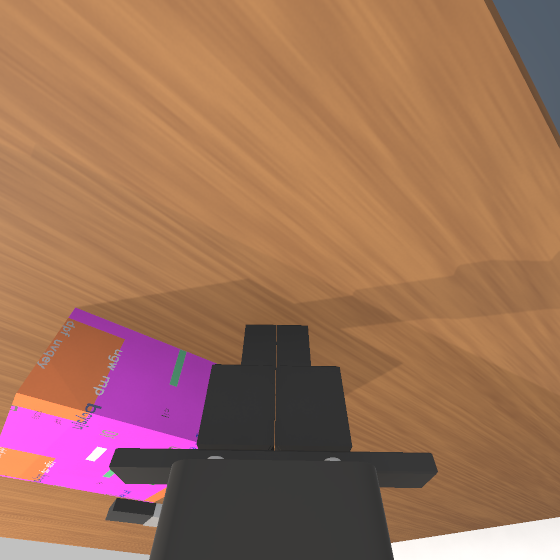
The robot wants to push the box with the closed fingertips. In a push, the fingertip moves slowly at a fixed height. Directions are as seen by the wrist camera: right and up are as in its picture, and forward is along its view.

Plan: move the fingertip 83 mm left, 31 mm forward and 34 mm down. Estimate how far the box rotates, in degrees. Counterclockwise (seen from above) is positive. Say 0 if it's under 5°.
24

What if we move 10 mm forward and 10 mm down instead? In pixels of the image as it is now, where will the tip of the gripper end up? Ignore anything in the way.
(276, 350)

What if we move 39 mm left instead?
(191, 334)
